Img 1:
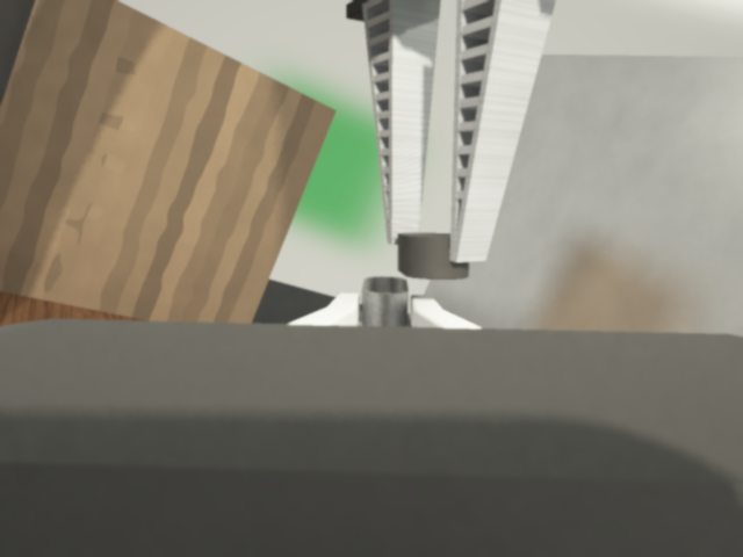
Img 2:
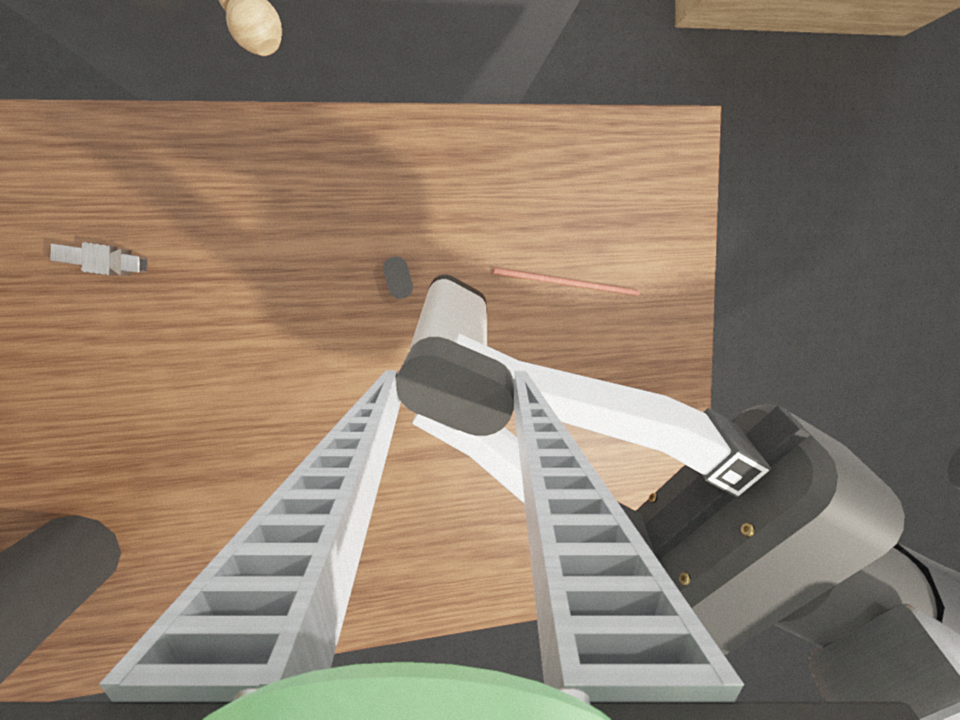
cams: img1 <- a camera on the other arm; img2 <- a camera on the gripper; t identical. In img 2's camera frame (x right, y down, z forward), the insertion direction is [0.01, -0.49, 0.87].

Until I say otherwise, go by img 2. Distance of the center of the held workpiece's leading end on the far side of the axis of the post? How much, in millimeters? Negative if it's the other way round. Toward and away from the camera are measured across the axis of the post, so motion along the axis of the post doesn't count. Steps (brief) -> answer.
Img 2: leading end at [459, 375], post at [441, 404]
Img 1: leading end at [431, 273], post at [385, 284]
Let g be the gap along the axis, d the offset away from img 2's camera, and s the offset to the right in img 2
s ≈ 5.0 mm
In img 2 it looks -10.3 mm out along the axis: 0.58 g + 0.81 d - 0.02 s = -10.3
In img 1 it looks 4.2 mm out along the axis: 0.98 g - 0.08 d - 0.19 s = 4.2
Solving: g = 4.0 mm, d = -15.5 mm
=> -15.5

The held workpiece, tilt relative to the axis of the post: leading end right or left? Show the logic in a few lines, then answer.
Leading end at [459, 375]
10 mm back along its center line: [456, 391]
If it were straight, that would be at [458, 392]
The difference has a component of 2.4 px left
At about 3.21 px/mm, that's 2.4 / 3.21 = 0.7 mm
Its back end leans asin(0.7 / 10) = 4° that way, so its leading end points right
=> Right

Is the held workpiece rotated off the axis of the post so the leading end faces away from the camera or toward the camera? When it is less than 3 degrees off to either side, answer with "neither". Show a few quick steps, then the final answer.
Leading end at [459, 375]
10 mm back along its center line: [456, 391]
If it were straight, that would be at [458, 392]
The difference has a component of 0.6 px toward the camera
At about 2.68 px/mm, that's 0.6 / 2.68 = 0.2 mm
Its back end leans asin(0.2 / 10) = 1° that way, so its leading end points away from the camera
=> neither

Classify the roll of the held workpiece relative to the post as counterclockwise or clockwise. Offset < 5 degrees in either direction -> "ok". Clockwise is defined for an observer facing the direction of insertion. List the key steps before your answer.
Across its leading end, its midline runs from [407, 354] to [510, 396]
Matched to the post, that would run from [410, 348] to [507, 401]
So it's rolled about 7° counterclockwise
=> Counterclockwise

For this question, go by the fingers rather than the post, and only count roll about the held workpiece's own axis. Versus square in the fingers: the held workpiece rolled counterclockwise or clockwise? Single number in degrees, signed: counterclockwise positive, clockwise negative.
-23

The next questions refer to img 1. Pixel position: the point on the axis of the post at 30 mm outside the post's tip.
[387, 198]

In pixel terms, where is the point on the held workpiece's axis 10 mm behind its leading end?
[431, 245]

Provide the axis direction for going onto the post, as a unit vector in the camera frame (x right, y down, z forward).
[-0.01, 0.98, 0.19]

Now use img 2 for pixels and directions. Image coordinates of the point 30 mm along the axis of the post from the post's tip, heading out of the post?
[432, 462]

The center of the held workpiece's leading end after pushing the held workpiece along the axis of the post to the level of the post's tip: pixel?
[460, 369]

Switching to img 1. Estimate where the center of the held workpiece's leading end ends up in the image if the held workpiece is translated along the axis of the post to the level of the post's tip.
[430, 284]

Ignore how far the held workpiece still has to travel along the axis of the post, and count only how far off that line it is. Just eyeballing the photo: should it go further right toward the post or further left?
It should go further left.

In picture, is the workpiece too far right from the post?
Yes
